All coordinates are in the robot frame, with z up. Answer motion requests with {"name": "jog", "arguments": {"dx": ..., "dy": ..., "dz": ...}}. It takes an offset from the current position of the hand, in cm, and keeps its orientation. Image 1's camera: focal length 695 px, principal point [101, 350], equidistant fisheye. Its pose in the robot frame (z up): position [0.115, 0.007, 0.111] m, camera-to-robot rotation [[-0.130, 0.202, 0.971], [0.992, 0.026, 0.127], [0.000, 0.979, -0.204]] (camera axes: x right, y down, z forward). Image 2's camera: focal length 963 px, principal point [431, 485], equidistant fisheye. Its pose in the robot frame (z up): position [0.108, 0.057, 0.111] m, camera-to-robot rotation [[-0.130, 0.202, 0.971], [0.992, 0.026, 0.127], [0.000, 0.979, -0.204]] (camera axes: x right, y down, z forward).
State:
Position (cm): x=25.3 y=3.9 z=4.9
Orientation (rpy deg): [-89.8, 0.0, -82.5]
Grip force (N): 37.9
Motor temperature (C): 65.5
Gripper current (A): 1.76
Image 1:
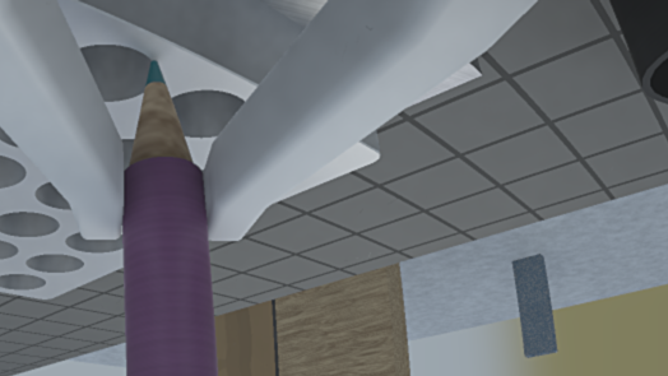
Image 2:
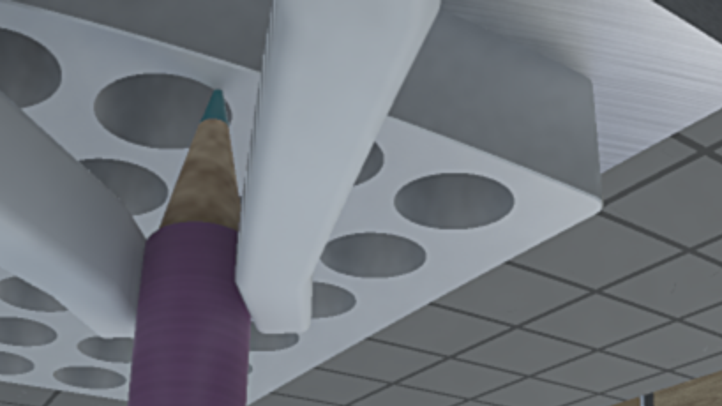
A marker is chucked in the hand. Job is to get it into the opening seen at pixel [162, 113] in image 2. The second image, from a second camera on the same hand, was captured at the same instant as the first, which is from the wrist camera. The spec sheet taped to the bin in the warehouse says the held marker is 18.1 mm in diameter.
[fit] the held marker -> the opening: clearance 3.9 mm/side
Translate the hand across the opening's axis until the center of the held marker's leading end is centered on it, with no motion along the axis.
{"name": "jog", "arguments": {"dx": 0.7, "dy": -1.1, "dz": 0.0}}

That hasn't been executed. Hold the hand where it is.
{"name": "jog", "arguments": {"dx": 0.0, "dy": 0.0, "dz": 0.0}}
